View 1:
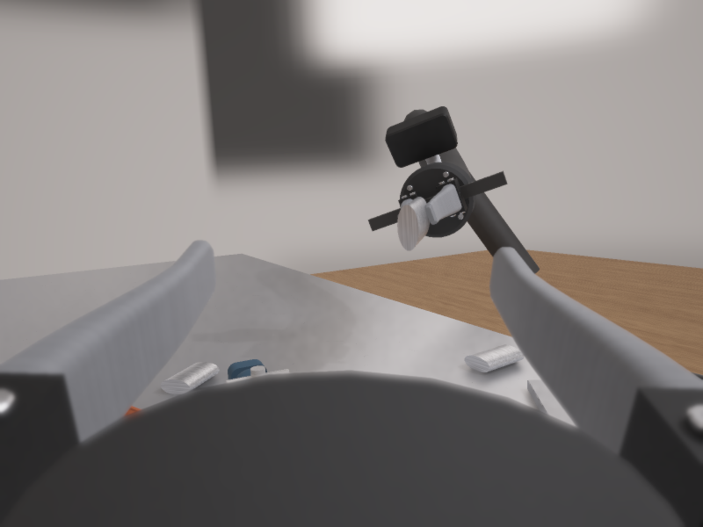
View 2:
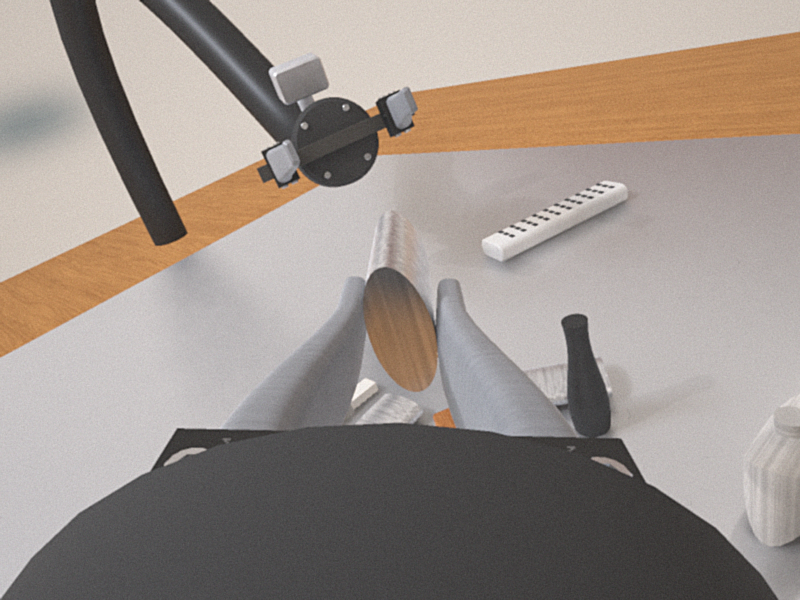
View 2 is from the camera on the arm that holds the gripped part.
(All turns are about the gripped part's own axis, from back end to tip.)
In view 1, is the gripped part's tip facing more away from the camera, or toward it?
toward
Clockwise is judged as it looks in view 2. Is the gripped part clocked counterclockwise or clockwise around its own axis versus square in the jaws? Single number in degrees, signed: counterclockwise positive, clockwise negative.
17
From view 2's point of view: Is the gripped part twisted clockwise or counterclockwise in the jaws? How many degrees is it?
counterclockwise, 17 deg
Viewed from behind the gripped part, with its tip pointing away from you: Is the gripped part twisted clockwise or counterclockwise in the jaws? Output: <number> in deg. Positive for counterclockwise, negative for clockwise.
17
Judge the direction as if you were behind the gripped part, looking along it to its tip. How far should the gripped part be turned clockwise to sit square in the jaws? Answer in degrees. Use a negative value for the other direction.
17
